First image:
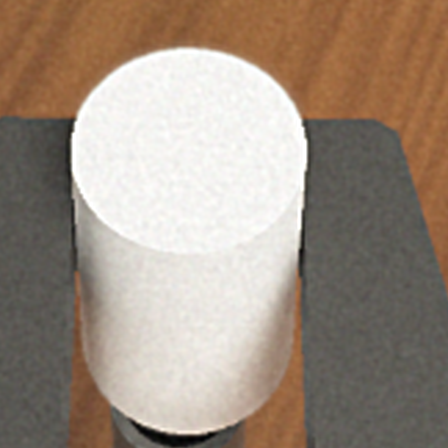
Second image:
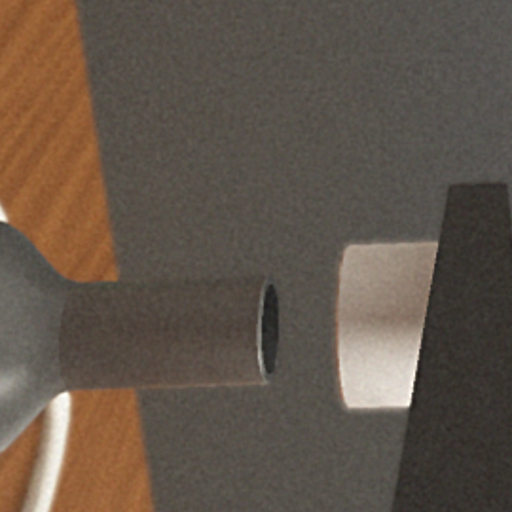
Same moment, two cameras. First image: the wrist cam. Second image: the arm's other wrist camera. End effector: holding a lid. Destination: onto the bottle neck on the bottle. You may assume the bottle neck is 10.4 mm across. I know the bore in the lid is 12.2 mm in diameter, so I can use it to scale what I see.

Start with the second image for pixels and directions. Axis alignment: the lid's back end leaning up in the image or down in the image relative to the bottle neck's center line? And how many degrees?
0°

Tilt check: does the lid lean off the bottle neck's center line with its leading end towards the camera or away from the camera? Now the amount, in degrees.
0°

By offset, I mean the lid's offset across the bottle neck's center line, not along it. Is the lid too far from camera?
Yes

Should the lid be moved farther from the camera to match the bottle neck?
No
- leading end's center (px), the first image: (187, 332)
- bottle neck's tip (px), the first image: (178, 392)
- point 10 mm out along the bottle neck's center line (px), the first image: (178, 321)
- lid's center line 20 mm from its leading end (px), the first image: (188, 174)
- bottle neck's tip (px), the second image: (270, 328)
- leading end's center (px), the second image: (347, 325)
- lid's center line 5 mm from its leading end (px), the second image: (396, 323)
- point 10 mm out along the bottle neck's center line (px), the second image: (369, 325)
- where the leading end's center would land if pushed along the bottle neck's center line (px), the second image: (272, 327)
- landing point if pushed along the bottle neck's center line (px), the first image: (187, 386)
